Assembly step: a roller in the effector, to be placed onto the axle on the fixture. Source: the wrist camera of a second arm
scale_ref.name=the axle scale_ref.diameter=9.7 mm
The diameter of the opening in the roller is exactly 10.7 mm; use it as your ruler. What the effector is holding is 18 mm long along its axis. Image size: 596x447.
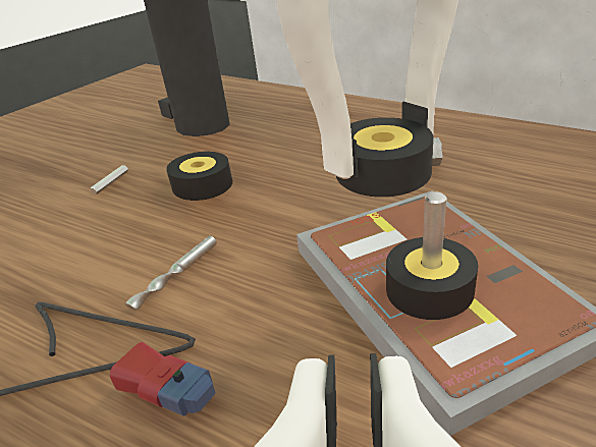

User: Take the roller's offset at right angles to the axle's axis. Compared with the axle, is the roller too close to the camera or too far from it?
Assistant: Too far
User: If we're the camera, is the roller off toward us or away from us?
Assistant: away from us
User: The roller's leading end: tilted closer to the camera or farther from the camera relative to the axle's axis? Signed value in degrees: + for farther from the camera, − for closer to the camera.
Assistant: 1
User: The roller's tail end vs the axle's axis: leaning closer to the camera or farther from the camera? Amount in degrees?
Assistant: 1° closer
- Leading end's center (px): [383, 173]
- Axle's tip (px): [435, 196]
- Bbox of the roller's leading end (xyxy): [336, 152, 431, 197]
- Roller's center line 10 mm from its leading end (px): [383, 153]
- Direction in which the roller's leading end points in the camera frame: [0.04, 0.78, 0.62]
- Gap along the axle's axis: 3.2 mm
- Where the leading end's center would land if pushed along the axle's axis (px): [383, 179]
